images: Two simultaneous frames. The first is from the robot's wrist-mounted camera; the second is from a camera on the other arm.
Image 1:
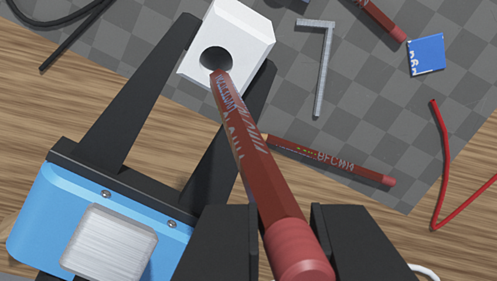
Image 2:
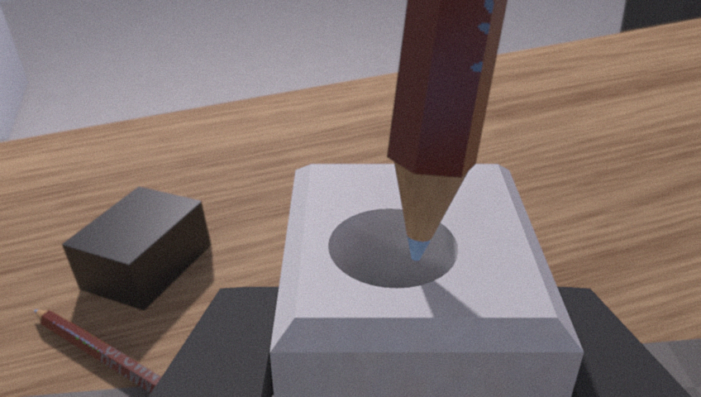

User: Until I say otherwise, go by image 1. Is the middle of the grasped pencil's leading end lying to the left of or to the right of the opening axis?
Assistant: right

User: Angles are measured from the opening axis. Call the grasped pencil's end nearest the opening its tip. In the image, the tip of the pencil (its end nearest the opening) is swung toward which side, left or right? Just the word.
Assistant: left

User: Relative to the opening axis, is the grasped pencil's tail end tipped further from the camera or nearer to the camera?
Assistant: nearer

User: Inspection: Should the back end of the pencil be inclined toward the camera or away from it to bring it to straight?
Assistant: The back end should be inclined 6.5° away from the camera.

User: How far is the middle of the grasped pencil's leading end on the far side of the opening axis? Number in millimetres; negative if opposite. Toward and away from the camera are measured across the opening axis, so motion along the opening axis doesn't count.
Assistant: 4

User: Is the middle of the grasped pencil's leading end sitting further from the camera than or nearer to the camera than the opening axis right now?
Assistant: further
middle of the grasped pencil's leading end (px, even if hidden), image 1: [216, 72]
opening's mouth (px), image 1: [216, 62]
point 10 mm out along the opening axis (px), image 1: [214, 70]
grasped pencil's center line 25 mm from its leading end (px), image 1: [223, 88]
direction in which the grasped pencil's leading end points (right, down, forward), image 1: [-0.17, -0.37, 0.91]
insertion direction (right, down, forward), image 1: [-0.01, -0.45, 0.89]
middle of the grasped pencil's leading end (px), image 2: [415, 258]
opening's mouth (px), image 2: [392, 245]
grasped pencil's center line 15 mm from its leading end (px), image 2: [437, 122]
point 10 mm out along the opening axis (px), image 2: [396, 166]
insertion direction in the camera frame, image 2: [0.00, 0.84, 0.55]
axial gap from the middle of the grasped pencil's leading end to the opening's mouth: 1 mm
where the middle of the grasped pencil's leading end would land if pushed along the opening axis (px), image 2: [415, 265]
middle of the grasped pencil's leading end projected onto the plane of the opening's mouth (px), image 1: [216, 72]
